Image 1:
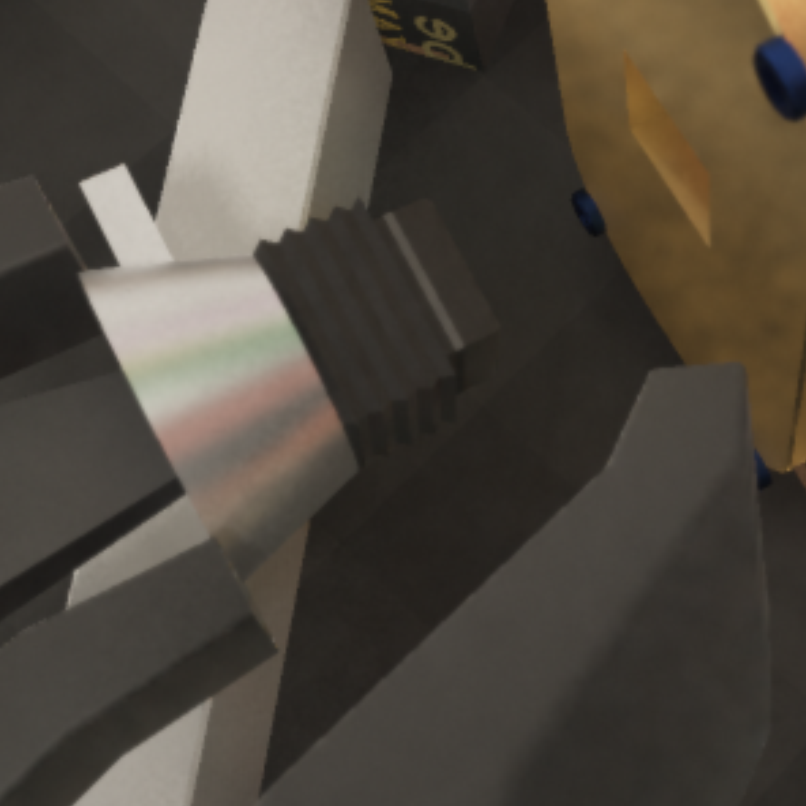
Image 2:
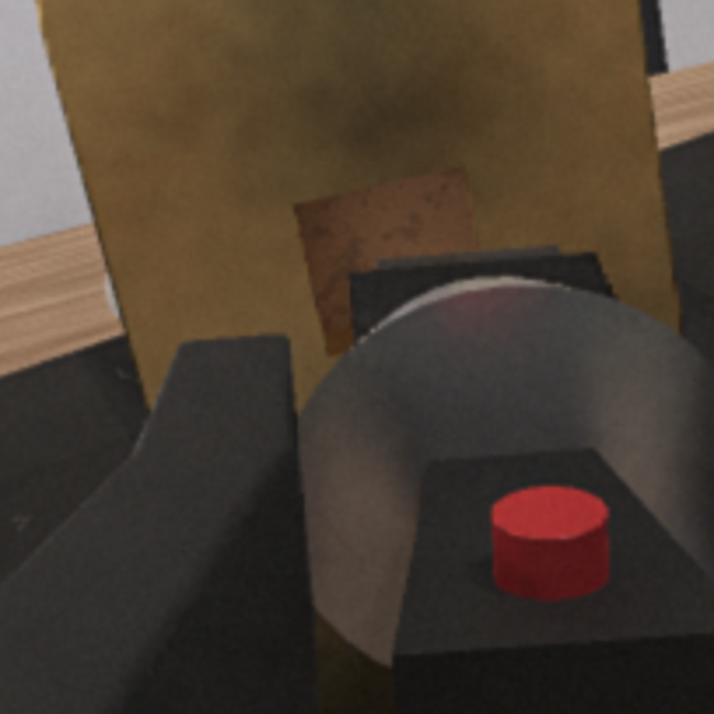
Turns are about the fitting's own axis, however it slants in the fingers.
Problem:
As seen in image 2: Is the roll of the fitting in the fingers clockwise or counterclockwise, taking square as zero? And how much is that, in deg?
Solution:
0°
